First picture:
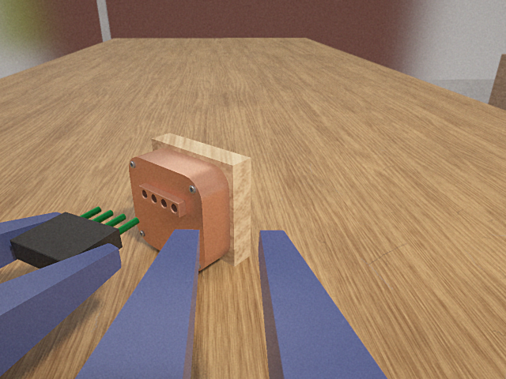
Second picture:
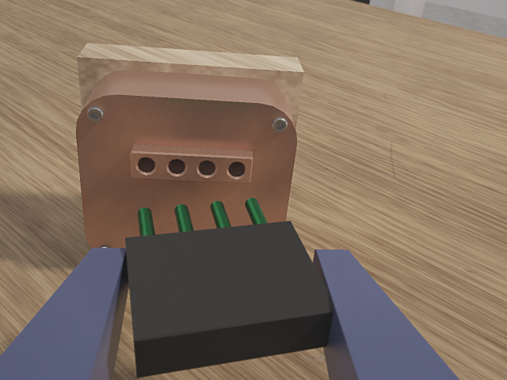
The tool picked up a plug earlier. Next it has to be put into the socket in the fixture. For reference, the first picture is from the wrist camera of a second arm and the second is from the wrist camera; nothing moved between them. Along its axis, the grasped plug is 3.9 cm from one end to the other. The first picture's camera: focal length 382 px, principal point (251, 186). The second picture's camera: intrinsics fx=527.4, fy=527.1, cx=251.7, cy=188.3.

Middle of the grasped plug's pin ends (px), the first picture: (117, 214)
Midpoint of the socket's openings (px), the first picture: (158, 201)
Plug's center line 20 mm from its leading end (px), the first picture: (81, 235)
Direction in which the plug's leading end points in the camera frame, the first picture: [0.48, -0.39, 0.79]
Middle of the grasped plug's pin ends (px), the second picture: (199, 208)
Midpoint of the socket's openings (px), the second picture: (191, 168)
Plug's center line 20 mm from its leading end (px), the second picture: (216, 266)
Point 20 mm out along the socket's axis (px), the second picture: (188, 209)
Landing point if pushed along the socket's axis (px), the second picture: (201, 156)
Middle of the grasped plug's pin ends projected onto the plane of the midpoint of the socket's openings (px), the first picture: (160, 195)
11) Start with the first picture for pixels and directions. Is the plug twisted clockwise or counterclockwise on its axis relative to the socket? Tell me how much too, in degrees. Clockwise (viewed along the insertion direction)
2° counterclockwise
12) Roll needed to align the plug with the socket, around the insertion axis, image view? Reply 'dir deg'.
cw 2
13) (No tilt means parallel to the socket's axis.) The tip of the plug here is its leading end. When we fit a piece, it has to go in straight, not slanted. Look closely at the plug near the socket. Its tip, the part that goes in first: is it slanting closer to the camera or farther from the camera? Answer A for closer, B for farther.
B
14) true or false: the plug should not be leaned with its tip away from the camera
true
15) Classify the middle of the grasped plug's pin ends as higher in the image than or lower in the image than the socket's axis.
Higher
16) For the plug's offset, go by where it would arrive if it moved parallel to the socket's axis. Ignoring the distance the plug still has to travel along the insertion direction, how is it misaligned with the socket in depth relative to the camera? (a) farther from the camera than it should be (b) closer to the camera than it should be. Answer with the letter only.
b
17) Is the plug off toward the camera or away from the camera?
toward the camera
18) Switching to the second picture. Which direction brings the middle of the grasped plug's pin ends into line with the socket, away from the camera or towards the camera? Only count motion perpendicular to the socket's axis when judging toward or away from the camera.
Away
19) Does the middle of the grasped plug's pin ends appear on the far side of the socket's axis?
No
